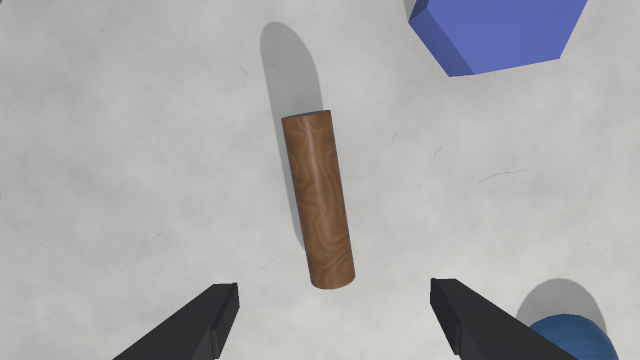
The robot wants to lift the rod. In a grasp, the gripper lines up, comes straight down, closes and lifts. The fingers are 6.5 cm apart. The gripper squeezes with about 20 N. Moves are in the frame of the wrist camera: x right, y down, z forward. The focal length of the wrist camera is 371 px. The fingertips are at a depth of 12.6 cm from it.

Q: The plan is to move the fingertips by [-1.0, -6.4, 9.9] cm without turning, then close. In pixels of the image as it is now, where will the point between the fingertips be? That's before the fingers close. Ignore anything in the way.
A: [311, 137]

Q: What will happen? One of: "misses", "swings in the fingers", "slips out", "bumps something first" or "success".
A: success

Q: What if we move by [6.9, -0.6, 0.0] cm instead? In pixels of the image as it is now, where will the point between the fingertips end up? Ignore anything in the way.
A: [537, 274]

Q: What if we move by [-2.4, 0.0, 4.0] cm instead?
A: [277, 265]

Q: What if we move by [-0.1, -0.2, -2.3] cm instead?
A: [331, 311]
